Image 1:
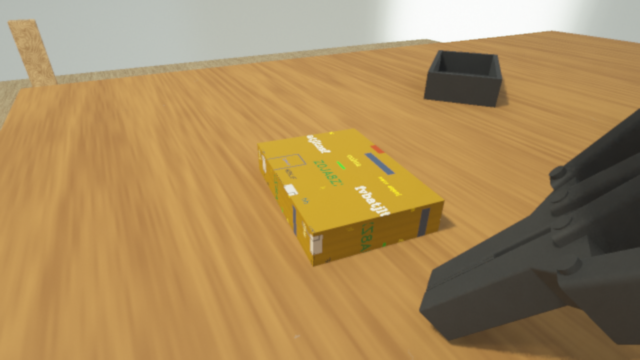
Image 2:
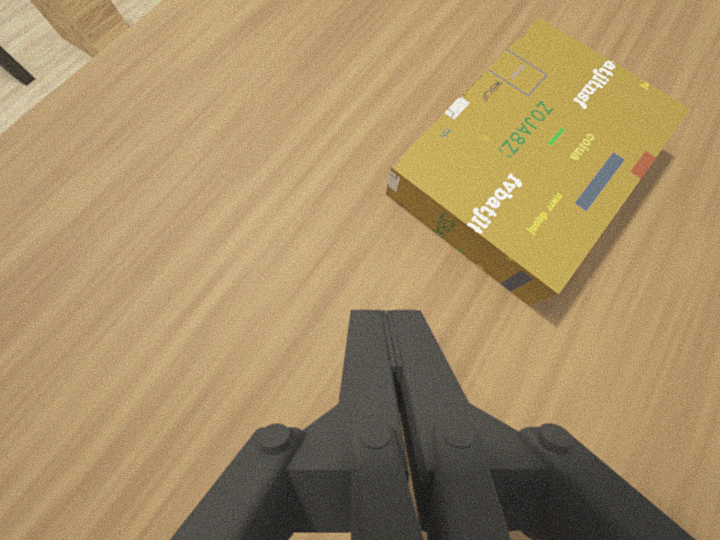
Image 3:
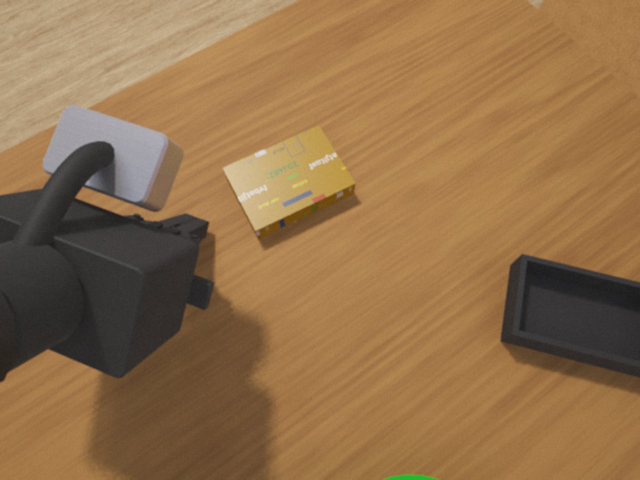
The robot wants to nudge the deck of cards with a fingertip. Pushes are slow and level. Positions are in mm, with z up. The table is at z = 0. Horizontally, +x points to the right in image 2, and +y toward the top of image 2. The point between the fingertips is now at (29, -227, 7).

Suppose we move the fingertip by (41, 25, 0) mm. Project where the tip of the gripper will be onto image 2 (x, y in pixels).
(512, 251)

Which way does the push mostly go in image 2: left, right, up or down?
right

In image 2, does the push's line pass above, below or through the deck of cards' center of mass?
Below it

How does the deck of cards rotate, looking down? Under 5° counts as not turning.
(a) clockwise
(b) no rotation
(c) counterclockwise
c
